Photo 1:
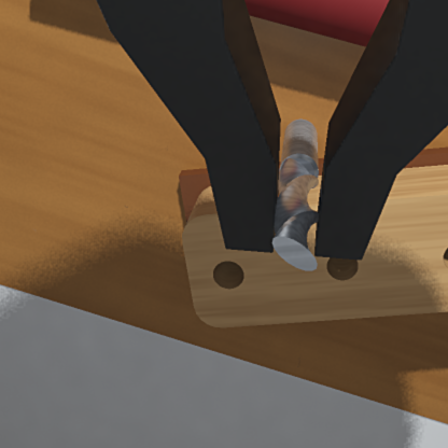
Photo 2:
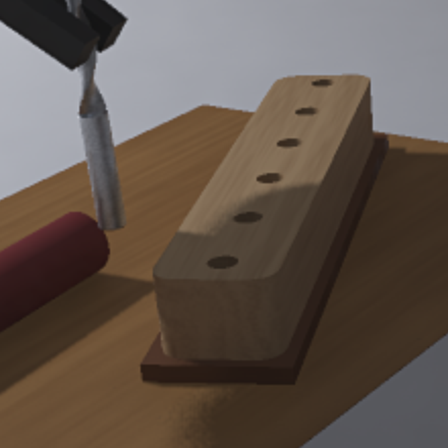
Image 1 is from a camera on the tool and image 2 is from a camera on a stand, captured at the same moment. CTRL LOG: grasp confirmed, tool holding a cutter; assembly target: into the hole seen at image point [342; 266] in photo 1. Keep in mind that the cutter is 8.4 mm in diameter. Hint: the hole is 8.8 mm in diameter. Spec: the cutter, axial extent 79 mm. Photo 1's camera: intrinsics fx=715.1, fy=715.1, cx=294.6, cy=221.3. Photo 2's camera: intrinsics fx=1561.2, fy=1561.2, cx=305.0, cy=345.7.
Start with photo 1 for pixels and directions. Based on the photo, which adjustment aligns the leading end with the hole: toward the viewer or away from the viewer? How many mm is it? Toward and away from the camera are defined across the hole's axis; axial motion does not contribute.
away, 38 mm
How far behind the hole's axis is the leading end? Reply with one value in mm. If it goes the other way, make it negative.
-38
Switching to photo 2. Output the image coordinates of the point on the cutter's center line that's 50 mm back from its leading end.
(84, 60)
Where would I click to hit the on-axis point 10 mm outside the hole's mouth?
(244, 185)
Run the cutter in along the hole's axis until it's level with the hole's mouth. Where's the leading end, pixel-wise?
(113, 227)
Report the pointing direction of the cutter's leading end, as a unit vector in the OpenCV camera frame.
[0.11, 0.90, 0.42]
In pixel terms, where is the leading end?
(113, 226)
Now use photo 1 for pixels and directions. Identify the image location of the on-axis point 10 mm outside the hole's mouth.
(343, 283)
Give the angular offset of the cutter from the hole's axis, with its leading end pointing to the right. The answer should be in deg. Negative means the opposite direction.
-1
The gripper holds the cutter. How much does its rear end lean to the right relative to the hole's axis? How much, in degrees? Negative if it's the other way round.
1
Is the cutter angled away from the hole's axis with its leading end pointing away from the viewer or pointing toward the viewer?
away
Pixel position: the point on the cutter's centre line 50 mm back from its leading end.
(297, 195)
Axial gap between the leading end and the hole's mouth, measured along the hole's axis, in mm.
0 mm
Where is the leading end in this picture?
(300, 134)
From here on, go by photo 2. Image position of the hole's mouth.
(247, 217)
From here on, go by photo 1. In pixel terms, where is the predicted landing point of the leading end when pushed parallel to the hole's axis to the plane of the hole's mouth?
(300, 134)
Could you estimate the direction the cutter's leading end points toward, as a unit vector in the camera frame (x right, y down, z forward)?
[0.02, -0.35, 0.94]
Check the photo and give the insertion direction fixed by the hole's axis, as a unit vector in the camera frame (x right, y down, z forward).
[0.03, -0.39, 0.92]
